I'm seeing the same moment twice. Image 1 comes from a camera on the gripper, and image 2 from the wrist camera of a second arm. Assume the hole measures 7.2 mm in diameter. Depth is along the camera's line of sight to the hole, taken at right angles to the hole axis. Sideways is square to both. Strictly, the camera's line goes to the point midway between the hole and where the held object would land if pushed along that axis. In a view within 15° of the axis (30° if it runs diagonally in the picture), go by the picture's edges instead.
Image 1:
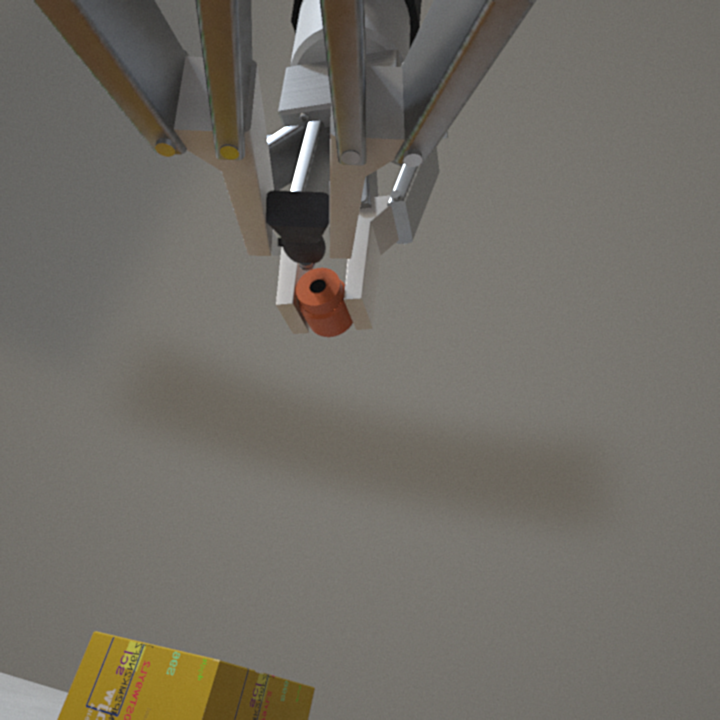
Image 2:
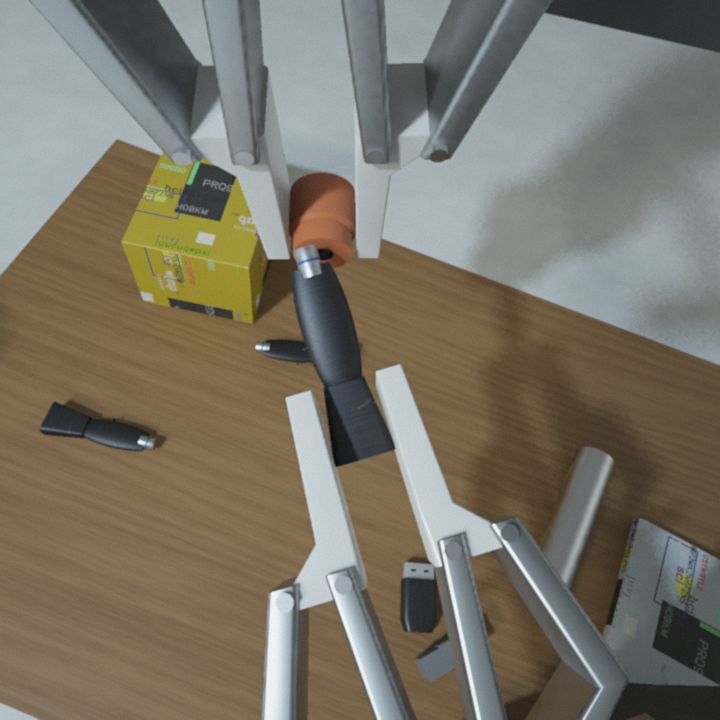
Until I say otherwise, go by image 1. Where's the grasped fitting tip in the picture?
(306, 262)
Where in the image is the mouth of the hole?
(317, 286)
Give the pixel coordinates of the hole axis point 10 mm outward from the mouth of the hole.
(310, 271)
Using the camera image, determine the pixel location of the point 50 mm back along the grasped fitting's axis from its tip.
(300, 224)
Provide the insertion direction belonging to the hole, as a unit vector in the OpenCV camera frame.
[0.21, 0.46, 0.86]
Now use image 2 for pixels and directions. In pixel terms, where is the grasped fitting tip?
(304, 248)
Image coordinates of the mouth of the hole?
(322, 254)
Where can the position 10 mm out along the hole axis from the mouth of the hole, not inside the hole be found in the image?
(321, 282)
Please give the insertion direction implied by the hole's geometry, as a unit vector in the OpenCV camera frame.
[-0.01, -0.93, 0.36]
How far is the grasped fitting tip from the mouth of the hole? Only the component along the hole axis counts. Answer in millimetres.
4 mm
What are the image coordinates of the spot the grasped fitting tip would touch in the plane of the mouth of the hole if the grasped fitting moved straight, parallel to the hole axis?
(305, 237)
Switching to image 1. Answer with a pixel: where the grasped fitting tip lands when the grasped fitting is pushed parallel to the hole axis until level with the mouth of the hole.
(309, 267)
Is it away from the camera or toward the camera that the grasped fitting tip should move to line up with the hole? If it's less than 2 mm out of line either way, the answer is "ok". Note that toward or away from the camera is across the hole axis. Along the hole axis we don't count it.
Toward
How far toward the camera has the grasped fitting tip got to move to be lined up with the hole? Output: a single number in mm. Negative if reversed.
+11
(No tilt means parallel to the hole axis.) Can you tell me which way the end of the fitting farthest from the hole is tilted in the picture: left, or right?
Right
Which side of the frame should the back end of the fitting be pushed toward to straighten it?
Left
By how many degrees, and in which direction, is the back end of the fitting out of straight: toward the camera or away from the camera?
28°, toward the camera
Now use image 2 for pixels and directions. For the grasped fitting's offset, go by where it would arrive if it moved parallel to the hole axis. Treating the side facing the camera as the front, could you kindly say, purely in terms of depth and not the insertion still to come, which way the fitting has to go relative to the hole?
Toward the back
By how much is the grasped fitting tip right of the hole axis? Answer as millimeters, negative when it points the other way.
-5
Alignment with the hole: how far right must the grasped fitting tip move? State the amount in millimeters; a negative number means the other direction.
+5
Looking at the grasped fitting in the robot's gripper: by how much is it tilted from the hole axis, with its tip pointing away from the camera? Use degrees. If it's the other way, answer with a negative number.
-23
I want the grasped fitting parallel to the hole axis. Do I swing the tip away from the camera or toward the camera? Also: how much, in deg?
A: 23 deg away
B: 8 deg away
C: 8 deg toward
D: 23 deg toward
A
